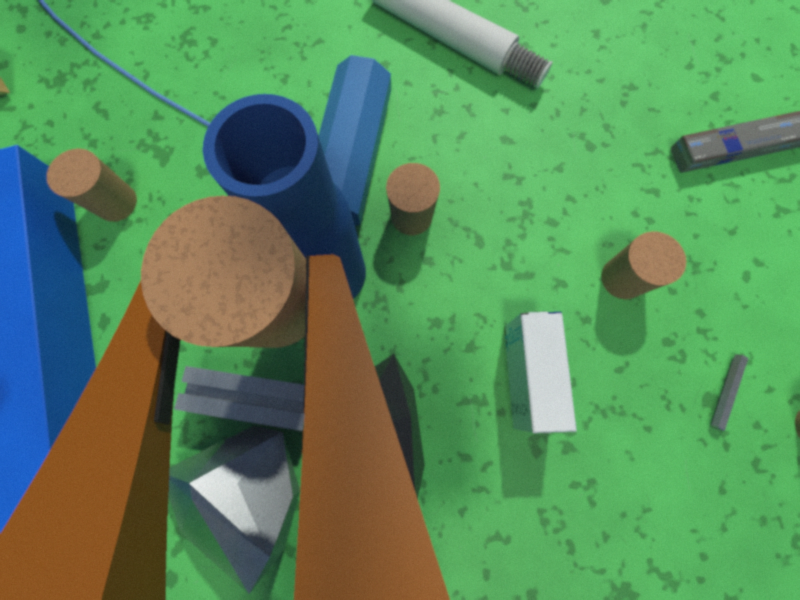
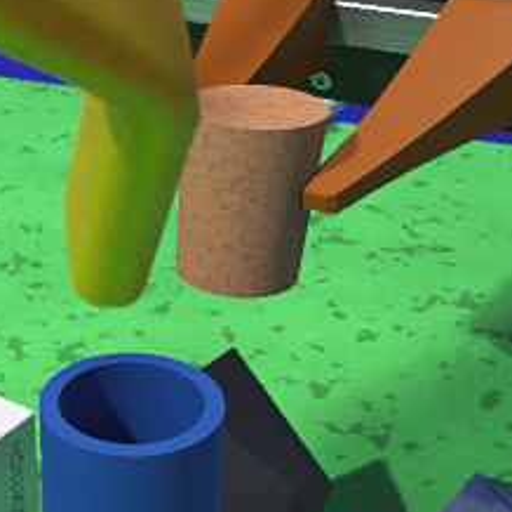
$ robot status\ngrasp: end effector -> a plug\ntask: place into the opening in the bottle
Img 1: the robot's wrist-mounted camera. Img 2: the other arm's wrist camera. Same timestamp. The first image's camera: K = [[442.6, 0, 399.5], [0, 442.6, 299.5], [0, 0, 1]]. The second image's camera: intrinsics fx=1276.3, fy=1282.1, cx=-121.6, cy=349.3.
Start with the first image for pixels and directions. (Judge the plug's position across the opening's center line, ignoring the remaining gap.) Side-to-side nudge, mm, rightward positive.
-8.0 mm
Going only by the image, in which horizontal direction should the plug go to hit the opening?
Leftward
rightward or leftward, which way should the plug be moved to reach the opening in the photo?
leftward
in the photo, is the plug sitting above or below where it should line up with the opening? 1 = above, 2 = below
2
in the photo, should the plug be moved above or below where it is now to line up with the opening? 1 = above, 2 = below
1
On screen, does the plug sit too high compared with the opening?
No
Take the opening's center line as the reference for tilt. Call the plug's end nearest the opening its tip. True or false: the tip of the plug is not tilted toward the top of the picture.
False
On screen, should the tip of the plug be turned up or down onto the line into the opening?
down
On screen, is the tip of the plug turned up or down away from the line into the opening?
up
